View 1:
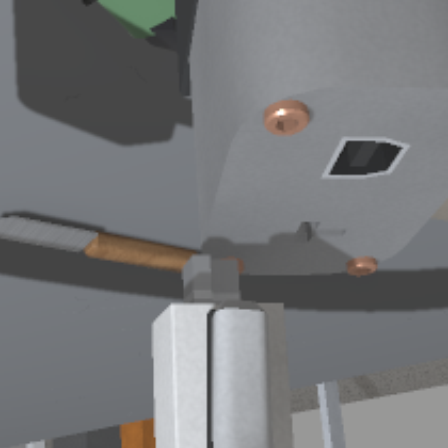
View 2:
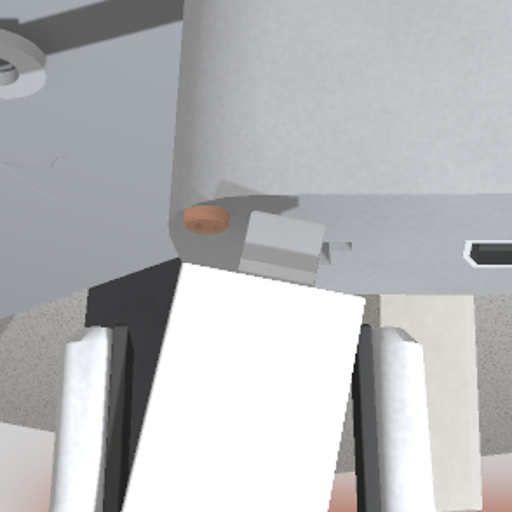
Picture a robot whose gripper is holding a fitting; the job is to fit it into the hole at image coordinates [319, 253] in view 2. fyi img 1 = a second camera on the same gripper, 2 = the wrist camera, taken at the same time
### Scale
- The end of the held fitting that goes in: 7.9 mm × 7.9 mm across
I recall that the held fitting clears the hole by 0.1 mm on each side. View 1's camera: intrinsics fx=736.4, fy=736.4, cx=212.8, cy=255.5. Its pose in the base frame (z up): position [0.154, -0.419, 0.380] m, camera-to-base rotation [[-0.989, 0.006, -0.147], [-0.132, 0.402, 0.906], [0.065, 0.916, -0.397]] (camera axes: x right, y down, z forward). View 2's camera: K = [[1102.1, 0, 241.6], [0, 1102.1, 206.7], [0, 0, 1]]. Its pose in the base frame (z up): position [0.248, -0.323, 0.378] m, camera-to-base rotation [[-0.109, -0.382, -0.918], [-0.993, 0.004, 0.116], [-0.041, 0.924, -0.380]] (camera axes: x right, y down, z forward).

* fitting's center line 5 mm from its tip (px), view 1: (213, 291)
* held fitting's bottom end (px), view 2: (288, 229)
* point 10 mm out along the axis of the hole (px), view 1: (328, 291)

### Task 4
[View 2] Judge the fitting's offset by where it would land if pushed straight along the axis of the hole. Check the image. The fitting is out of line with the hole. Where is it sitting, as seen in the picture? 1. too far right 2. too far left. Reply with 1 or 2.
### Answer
2

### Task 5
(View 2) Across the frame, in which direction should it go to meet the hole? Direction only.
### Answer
right
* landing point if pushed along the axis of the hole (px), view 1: (210, 239)

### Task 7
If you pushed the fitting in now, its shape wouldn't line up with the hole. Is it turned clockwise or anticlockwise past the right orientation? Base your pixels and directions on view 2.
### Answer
It's turned clockwise past it.

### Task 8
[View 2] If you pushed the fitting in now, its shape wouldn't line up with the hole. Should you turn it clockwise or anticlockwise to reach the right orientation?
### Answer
Turn it anticlockwise.

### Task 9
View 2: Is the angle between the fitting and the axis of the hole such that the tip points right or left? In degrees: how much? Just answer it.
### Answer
right, 10°

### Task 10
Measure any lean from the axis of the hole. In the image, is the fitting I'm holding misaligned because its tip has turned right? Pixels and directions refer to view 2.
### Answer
Yes

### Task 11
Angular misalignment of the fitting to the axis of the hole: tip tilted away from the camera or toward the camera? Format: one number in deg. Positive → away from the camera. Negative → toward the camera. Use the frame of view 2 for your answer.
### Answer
-1

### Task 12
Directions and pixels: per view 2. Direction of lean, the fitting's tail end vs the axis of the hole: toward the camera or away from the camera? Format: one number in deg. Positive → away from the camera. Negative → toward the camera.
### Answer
1
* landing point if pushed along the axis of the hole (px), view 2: (289, 198)
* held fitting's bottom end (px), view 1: (211, 260)
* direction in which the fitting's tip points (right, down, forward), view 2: [0.21, -0.91, 0.35]
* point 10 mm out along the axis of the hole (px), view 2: (318, 331)
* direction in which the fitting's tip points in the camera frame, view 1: [-0.05, -0.97, 0.24]

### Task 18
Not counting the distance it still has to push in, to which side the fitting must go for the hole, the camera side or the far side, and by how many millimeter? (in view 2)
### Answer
To the far side, 17.4 mm.

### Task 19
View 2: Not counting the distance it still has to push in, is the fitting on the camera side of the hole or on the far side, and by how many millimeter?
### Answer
On the camera side, 17.4 mm.
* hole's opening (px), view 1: (320, 232)
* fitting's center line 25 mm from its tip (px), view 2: (240, 458)
